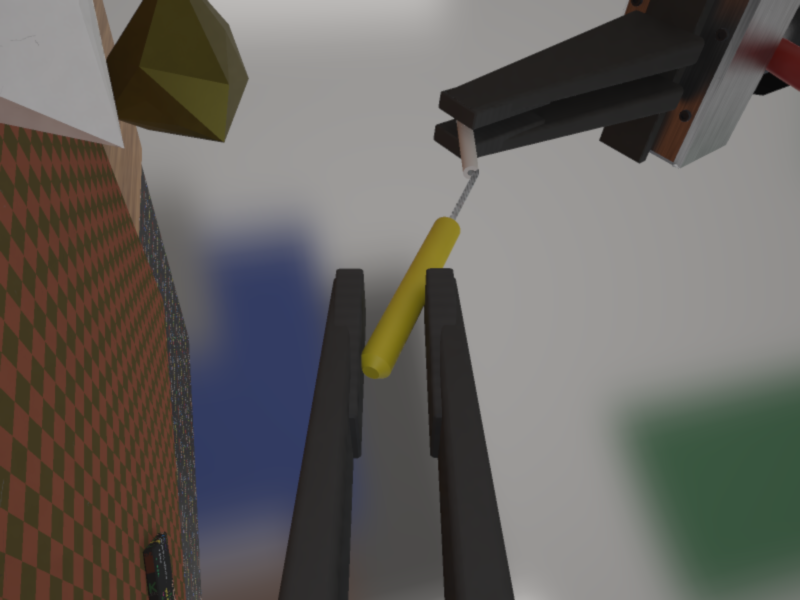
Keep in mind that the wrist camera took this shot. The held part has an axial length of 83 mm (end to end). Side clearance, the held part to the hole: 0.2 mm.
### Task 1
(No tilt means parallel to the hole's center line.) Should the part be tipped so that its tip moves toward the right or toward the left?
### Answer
Its tip should move toward the left.
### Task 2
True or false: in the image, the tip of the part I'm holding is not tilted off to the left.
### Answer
True
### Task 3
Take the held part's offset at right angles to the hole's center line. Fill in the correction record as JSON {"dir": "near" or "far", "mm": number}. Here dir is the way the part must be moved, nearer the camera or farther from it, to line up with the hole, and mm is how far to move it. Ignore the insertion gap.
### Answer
{"dir": "far", "mm": 2.0}
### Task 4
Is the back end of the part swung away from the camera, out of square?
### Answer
No
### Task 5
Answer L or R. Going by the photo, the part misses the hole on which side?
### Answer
R
